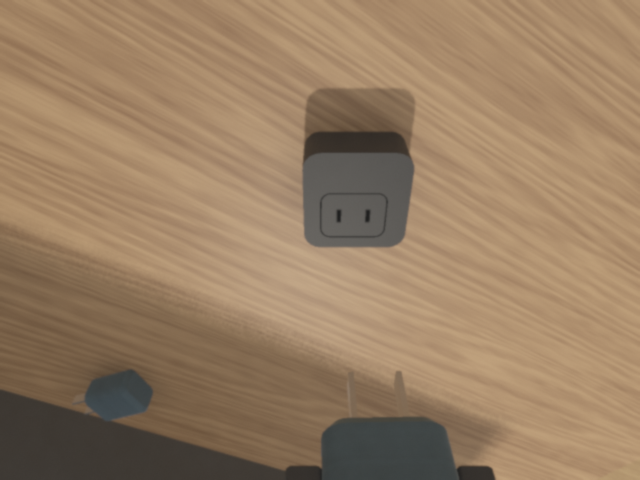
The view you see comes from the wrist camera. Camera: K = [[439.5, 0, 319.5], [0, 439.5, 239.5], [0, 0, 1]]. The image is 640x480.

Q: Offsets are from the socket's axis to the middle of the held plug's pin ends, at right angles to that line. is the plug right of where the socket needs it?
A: yes
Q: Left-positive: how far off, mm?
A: -0.8 mm
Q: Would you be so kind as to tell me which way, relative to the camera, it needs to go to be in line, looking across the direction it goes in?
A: Away from the camera
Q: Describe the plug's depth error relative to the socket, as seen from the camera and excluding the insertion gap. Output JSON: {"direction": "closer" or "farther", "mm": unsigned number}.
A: {"direction": "closer", "mm": 6.8}
